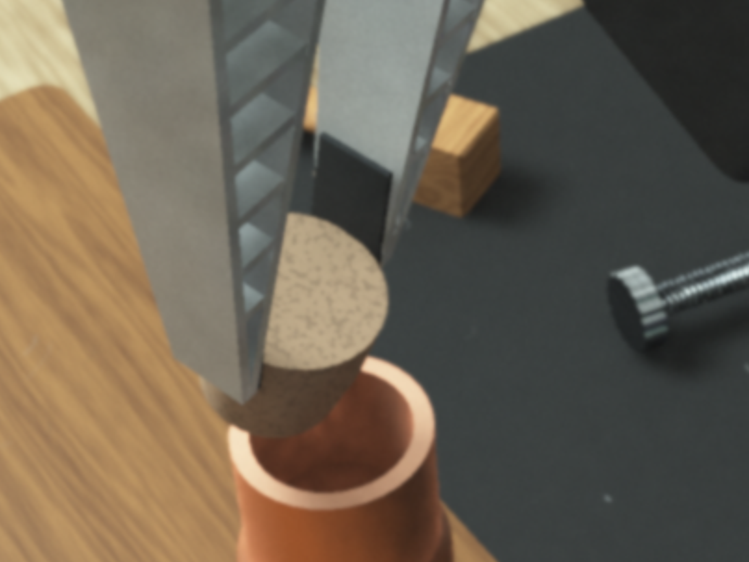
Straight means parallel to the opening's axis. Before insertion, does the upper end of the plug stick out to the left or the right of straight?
right
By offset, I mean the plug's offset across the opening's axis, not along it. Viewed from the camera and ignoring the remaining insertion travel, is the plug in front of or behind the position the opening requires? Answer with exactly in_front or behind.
in_front
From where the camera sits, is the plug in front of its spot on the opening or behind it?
in front
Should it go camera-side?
No.
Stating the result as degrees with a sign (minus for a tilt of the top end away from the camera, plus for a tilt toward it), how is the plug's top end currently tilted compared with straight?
+12°
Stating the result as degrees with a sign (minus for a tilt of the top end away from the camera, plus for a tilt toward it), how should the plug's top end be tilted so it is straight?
-12°
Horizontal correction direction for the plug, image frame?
right
